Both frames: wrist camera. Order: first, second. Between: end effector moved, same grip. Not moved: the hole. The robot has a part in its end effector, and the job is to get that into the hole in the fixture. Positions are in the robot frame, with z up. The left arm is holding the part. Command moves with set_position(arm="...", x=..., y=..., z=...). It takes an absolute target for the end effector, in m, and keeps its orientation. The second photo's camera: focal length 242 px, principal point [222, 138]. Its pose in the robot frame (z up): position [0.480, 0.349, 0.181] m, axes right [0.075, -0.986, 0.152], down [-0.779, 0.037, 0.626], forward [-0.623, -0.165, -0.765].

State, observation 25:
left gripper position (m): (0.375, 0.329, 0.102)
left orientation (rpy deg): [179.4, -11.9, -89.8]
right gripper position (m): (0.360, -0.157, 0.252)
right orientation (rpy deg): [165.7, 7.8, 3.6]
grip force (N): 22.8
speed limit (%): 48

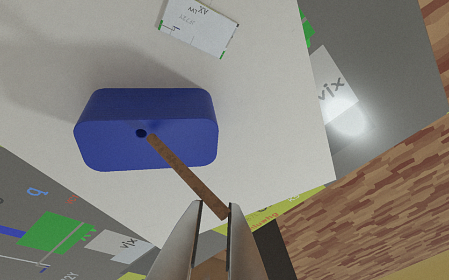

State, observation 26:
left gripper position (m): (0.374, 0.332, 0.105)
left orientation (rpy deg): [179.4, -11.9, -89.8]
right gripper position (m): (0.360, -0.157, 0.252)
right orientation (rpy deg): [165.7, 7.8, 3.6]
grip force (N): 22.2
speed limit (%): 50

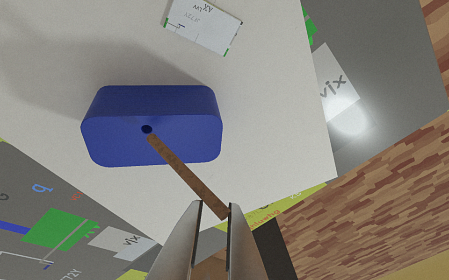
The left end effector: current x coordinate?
0.374
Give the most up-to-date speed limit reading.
50%
